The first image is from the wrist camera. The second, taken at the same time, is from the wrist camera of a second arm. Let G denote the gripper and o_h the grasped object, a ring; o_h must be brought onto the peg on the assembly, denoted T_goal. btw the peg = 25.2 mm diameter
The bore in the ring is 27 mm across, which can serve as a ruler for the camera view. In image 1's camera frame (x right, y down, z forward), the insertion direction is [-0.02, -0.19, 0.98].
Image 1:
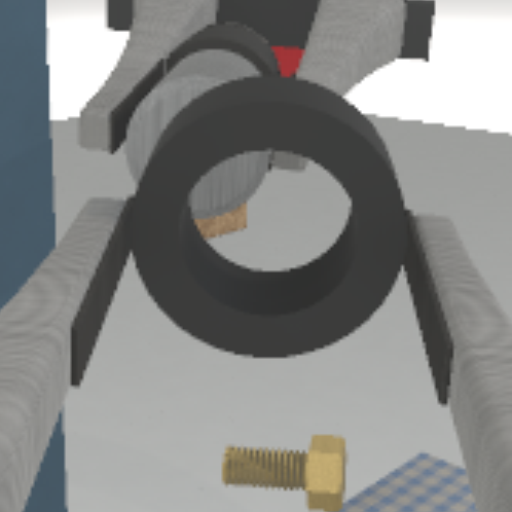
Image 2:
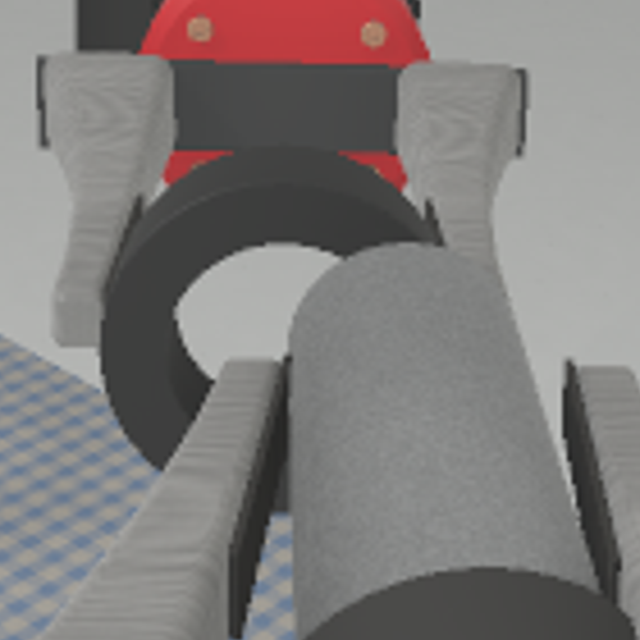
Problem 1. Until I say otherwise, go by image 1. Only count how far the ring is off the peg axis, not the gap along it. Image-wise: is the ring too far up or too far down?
Too far down

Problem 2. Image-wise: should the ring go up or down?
Up

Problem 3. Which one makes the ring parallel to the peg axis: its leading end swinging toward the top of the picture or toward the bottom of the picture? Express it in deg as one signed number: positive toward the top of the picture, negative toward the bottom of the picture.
-8

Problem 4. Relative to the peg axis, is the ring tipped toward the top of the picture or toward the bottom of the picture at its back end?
Down
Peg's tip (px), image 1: [197, 150]
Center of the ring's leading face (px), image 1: [270, 197]
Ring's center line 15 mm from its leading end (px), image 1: [268, 232]
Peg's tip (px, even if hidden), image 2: [401, 337]
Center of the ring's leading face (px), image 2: [283, 355]
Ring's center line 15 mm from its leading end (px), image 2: [284, 309]
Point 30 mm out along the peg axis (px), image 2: [383, 223]
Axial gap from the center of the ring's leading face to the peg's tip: 6.6 mm
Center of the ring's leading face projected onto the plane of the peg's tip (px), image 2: [284, 385]
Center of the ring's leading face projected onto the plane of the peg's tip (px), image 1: [270, 188]
